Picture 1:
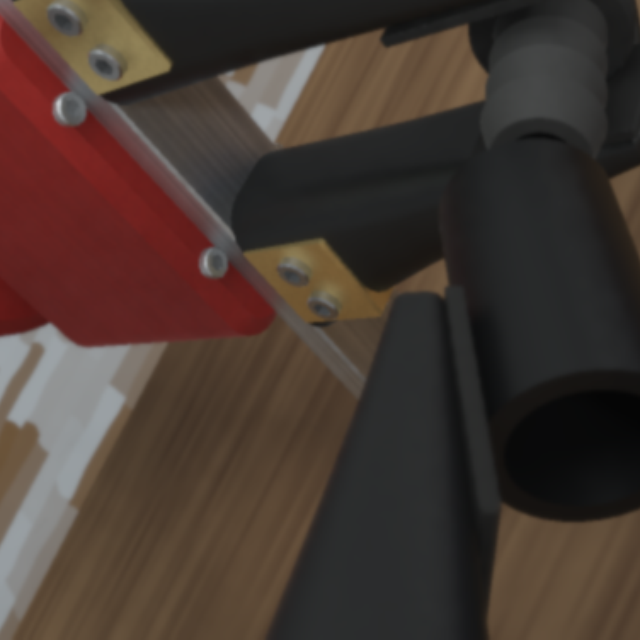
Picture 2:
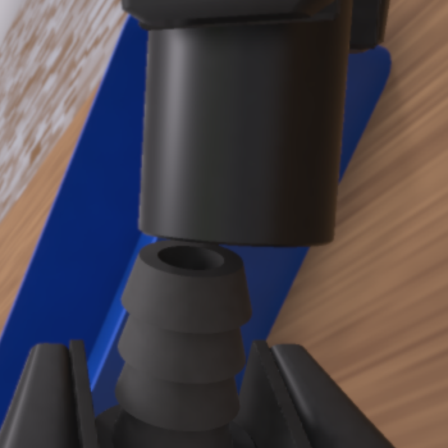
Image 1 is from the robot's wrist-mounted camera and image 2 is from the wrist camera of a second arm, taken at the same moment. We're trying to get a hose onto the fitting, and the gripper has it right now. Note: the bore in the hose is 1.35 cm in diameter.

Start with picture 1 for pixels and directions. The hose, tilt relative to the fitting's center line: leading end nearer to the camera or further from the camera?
Further
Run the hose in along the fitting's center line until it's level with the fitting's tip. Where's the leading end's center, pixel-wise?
[527, 186]
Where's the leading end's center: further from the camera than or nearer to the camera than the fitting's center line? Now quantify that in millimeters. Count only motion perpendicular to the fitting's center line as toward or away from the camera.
4.2 mm further
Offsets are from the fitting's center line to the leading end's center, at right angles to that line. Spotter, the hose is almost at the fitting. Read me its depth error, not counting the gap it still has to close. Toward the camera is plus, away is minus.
-4.2 mm
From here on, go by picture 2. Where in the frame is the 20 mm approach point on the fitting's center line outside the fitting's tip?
[211, 54]
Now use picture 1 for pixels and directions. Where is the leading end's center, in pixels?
[525, 209]
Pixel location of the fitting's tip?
[540, 157]
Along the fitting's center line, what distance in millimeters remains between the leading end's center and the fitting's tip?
3.5 mm
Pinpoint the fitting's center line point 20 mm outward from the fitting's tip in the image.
[529, 304]
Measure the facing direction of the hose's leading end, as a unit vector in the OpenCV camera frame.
[-0.01, -0.56, 0.83]
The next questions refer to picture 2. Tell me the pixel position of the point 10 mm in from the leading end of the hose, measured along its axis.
[239, 130]
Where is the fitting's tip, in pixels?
[190, 257]
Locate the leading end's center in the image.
[233, 235]
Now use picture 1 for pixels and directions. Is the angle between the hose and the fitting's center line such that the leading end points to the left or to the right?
Left
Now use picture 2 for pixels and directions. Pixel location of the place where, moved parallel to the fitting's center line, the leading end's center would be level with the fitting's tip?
[229, 269]
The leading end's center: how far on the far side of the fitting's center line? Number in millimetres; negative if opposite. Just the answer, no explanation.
-2.1
